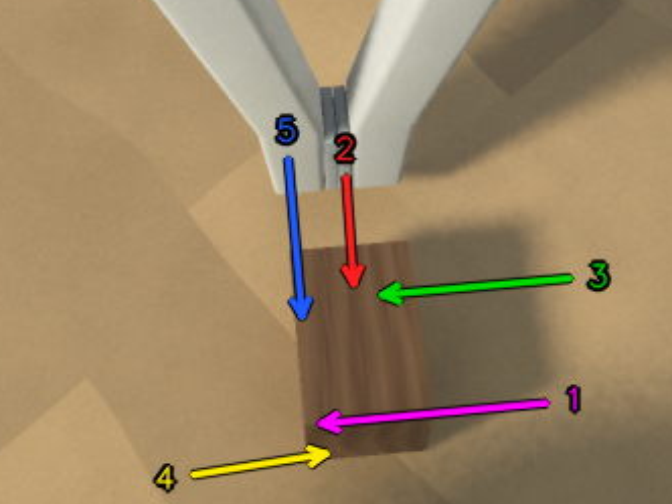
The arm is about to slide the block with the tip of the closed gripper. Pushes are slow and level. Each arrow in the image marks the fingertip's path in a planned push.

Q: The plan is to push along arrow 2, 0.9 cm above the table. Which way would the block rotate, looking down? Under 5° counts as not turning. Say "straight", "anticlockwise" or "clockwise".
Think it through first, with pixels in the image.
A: The push goes from (346, 177) to (353, 283).
In the image, it goes mostly down.
The center of mass is at (358, 350).
The push's line passes through the center of mass.
Pushing down, through the center of mass, slides it with almost no turn.
Answer: straight
